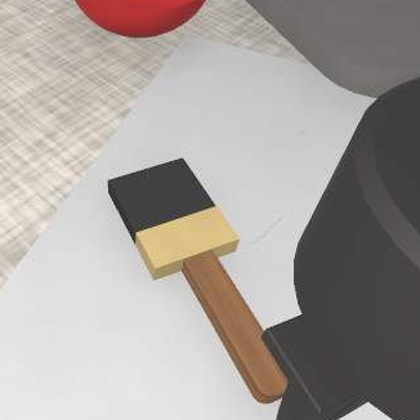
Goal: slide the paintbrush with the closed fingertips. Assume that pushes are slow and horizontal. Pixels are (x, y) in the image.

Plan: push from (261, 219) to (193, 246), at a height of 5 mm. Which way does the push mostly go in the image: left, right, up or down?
left

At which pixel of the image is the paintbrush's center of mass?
(189, 247)

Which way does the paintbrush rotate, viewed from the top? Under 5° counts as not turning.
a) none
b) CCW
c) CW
a
